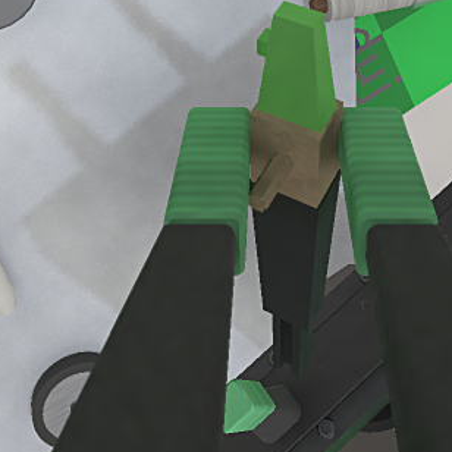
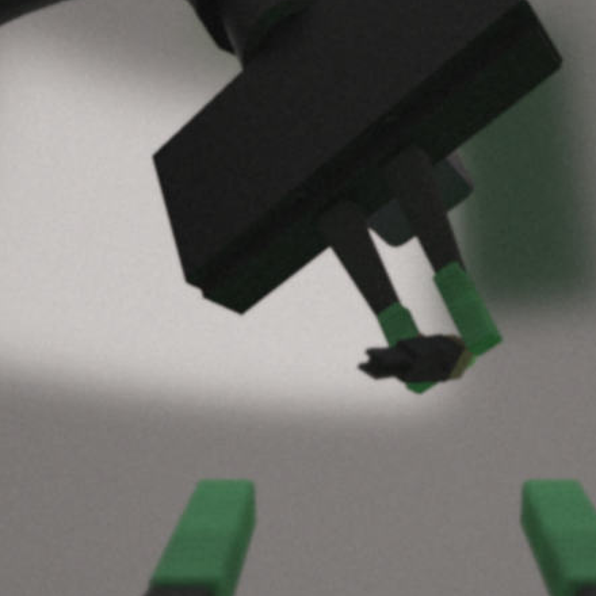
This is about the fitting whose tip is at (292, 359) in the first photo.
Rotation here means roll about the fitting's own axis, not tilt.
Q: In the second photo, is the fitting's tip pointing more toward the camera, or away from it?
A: toward
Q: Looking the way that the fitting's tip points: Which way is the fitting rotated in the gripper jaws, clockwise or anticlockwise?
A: clockwise
